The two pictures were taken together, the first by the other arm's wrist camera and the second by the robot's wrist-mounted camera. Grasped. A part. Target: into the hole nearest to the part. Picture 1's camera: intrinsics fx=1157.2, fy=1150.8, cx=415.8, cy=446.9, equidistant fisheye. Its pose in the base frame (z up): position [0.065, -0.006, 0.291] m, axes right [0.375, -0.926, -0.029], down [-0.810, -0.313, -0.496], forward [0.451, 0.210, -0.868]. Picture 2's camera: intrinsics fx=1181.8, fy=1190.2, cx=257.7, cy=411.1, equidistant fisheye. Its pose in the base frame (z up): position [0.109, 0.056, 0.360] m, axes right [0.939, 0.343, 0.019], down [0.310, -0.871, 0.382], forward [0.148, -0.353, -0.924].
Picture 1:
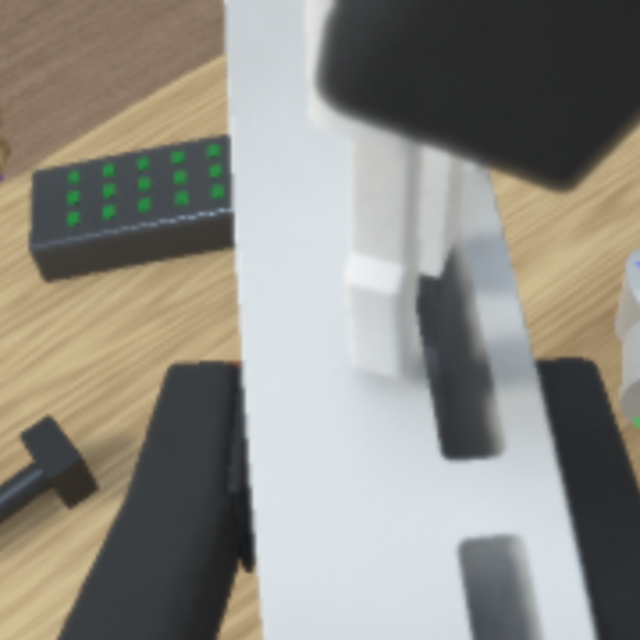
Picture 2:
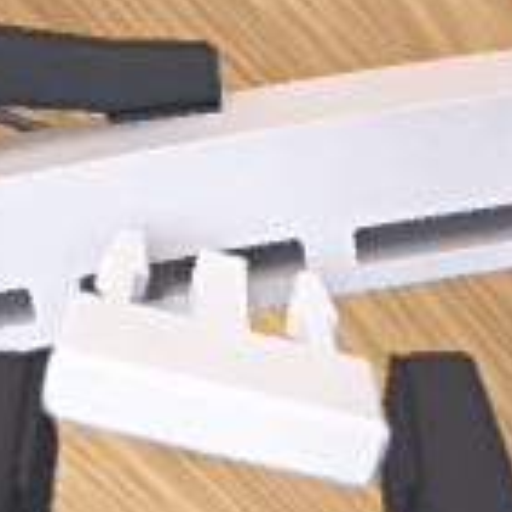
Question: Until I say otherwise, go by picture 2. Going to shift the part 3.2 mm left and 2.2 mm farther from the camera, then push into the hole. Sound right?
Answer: No. Turn the part 25 degrees counterclockwise, as seen from its rear end. Then make that move, and push it straight in.
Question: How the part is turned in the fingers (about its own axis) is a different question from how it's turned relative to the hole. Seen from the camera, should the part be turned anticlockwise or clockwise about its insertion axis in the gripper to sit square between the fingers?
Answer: Anticlockwise
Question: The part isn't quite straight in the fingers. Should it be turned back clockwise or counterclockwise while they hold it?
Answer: It should be turned back counterclockwise, 14 degrees.
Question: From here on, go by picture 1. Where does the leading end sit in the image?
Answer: (424, 249)
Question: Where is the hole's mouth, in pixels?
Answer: (446, 306)
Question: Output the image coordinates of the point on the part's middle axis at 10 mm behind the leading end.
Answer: (430, 165)
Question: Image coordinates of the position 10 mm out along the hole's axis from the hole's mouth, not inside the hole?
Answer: (454, 226)
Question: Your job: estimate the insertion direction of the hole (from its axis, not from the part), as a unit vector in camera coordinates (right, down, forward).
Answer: [-0.04, 0.50, 0.86]
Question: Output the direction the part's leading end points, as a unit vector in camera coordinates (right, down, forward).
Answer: [-0.04, 0.50, 0.86]
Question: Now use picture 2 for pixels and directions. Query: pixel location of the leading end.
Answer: (217, 267)
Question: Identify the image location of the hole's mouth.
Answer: (192, 274)
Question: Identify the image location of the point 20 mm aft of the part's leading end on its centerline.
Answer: (217, 328)
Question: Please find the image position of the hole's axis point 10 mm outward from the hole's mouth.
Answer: (190, 303)
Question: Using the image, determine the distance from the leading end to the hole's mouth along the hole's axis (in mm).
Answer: 3.1
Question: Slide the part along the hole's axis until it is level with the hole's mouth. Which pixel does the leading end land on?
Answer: (217, 259)
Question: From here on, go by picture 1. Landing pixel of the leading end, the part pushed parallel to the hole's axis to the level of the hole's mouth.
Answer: (422, 273)
